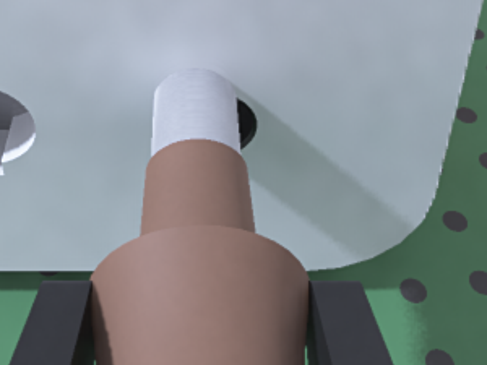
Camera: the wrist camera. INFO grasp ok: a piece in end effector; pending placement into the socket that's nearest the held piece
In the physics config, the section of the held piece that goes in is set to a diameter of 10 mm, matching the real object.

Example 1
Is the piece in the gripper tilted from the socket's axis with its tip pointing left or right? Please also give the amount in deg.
Left, 1°
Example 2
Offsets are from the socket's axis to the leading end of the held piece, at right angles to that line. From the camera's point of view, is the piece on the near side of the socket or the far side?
The near side.
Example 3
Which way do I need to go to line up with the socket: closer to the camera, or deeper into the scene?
Deeper into the scene.
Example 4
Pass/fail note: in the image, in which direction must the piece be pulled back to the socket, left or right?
Right
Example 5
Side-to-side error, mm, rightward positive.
-1.8 mm
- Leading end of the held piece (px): (194, 97)
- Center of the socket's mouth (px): (209, 126)
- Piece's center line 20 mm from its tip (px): (198, 242)
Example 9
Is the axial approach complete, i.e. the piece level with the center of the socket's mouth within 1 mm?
Yes
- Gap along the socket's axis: 0.3 mm
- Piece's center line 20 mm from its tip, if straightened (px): (193, 244)
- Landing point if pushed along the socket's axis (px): (194, 95)
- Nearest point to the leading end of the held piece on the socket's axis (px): (209, 127)
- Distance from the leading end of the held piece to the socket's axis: 5.6 mm
